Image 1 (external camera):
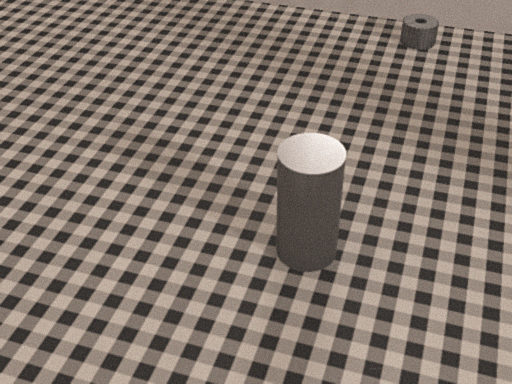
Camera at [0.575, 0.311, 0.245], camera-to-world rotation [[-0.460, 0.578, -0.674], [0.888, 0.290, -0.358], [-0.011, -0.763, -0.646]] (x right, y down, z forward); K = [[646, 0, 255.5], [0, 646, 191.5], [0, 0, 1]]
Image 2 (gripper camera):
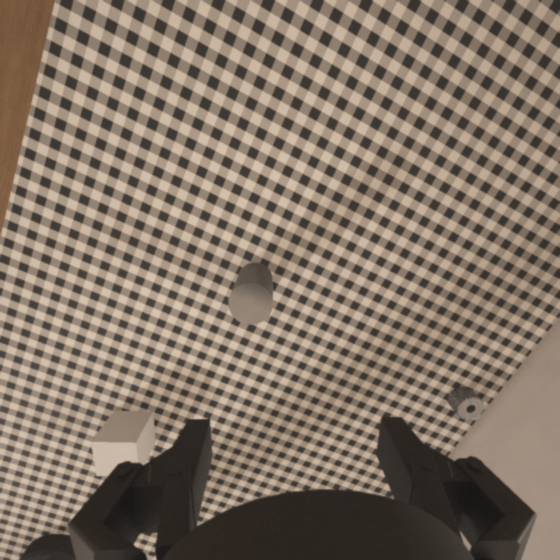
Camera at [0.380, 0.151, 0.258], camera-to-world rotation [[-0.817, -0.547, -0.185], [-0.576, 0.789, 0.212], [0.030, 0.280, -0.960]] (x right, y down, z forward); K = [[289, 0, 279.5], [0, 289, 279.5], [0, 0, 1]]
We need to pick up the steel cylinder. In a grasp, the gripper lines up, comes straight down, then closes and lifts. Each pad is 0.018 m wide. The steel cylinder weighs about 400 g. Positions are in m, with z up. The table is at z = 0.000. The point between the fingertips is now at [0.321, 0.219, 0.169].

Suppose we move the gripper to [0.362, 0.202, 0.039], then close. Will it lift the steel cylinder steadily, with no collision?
No

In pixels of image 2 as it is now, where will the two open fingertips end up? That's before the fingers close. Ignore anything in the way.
[210, 264] and [293, 265]

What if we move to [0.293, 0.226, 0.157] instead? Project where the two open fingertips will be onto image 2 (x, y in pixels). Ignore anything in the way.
[264, 455] and [407, 453]

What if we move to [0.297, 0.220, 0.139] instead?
[265, 413] and [393, 412]

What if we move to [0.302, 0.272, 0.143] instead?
[199, 483] and [322, 481]

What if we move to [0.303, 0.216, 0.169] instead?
[256, 453] and [418, 451]

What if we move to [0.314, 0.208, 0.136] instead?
[249, 375] and [380, 374]

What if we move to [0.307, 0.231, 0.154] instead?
[231, 443] and [372, 441]
